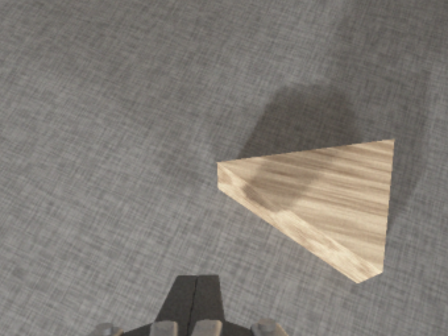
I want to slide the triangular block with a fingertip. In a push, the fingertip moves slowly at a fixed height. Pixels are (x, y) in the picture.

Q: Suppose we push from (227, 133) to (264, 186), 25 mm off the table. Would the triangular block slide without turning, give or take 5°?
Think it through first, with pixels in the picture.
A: In the picture, it goes mostly down.
The center of mass is at (321, 200). Projected to the push's height, it's at (324, 196).
The push's line passes left of the center of mass.
Pushing down, left of the center of mass, turns it counterclockwise.
Answer: No.
